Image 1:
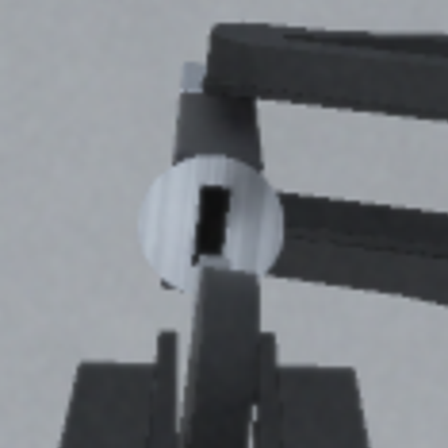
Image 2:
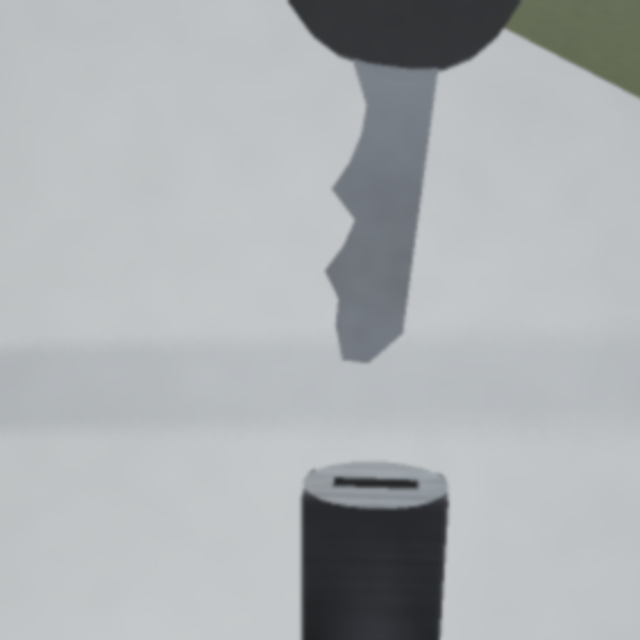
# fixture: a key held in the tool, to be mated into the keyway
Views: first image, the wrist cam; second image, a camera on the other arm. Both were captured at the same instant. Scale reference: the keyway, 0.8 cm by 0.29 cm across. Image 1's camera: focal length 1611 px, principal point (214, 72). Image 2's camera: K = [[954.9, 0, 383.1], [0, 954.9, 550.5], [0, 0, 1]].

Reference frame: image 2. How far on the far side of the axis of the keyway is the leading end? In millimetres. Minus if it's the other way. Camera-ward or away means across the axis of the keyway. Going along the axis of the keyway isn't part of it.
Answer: 0.0
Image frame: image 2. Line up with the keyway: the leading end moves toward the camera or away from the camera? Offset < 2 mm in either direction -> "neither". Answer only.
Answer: neither
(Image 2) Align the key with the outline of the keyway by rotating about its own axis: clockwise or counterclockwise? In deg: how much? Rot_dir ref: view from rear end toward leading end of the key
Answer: Counterclockwise, 1 deg
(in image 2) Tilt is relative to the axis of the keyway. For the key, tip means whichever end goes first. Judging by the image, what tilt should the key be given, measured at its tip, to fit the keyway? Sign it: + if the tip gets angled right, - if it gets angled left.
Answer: 5°
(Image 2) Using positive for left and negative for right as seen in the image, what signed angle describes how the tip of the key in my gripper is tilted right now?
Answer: 5°
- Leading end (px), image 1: (209, 291)
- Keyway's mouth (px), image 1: (211, 226)
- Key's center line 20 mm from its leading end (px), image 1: (210, 362)
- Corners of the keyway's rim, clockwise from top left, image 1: (200, 183), (231, 187), (221, 268), (191, 265)
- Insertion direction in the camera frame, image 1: [0.00, -0.22, 0.98]
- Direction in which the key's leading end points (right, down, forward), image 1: [-0.01, -0.13, 0.99]
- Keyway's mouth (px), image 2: (375, 483)
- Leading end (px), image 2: (356, 359)
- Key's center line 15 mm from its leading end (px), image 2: (376, 180)
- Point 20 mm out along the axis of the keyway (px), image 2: (382, 263)
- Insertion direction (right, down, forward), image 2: [-0.03, 0.92, 0.38]
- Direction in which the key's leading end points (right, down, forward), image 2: [-0.13, 0.92, 0.38]
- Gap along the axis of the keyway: 11.7 mm
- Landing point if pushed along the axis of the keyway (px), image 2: (353, 483)
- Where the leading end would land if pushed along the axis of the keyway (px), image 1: (209, 247)
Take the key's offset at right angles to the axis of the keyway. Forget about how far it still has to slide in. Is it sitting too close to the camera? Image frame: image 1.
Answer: No
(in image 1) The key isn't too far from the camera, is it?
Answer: Yes, it is.
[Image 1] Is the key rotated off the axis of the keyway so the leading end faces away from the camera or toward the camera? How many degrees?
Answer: Away, 5 deg
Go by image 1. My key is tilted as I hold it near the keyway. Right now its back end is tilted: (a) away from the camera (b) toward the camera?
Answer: b
